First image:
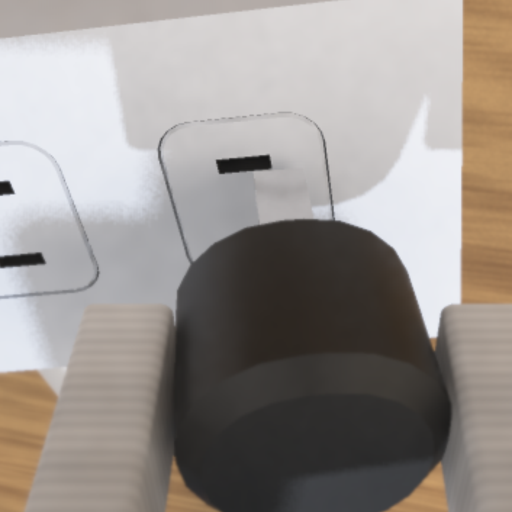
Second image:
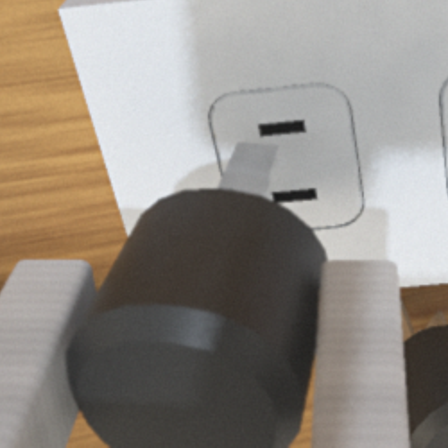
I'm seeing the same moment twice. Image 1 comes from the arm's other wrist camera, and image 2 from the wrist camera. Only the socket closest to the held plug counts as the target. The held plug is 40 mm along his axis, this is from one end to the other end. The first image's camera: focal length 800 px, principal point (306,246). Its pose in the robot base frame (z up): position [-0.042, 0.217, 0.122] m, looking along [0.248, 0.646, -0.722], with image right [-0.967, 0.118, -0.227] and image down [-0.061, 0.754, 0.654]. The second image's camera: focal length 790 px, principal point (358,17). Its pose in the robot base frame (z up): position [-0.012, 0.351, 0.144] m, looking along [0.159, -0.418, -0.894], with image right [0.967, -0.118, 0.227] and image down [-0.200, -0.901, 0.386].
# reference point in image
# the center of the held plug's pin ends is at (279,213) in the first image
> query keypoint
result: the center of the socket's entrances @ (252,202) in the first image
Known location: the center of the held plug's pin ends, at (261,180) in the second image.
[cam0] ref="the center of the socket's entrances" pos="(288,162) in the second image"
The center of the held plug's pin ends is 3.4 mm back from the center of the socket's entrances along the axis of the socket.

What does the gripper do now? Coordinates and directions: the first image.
Tilt the held plug's back end 6.8 degrees left, pivoting on its tip. Turn it 6.8 degrees counterclockwise, as seen from its back end. Move the held plug 4 mm left and 1 mm away from the camera. Then slide it straight in.
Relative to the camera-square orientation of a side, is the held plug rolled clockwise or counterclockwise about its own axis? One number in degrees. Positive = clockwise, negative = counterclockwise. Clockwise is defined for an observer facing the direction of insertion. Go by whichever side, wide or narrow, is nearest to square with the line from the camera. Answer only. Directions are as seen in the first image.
5.8
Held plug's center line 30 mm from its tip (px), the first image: (306,387)
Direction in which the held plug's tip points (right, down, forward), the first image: [-0.12, -0.63, 0.77]
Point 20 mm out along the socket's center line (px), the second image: (276,252)
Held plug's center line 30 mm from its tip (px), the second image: (203,339)
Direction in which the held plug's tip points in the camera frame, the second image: [0.12, -0.44, 0.89]
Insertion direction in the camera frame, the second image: [0.00, -0.42, 0.91]
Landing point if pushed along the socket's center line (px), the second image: (264,167)
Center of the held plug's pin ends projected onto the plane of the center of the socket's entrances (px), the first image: (280,197)
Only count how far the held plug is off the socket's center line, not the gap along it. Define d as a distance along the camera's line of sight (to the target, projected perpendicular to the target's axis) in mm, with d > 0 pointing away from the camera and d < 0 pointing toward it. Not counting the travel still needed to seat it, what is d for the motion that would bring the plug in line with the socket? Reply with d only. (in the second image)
-2
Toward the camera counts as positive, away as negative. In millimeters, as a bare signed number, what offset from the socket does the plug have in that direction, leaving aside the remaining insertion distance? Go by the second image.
-2
